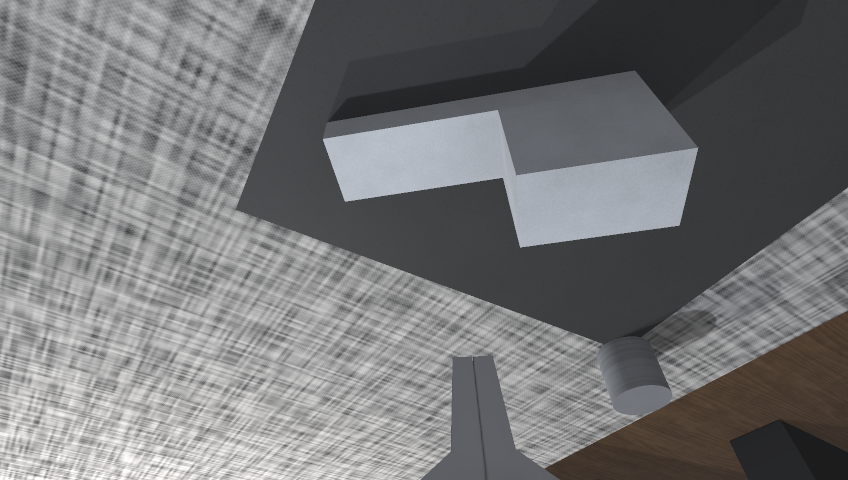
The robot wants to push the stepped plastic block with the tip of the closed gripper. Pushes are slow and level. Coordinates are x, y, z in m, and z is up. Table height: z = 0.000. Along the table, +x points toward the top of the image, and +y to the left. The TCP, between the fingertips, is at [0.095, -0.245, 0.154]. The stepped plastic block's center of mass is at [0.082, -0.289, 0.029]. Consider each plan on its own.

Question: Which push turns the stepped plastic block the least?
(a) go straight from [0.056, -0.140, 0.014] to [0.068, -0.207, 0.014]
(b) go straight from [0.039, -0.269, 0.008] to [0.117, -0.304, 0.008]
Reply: (a)
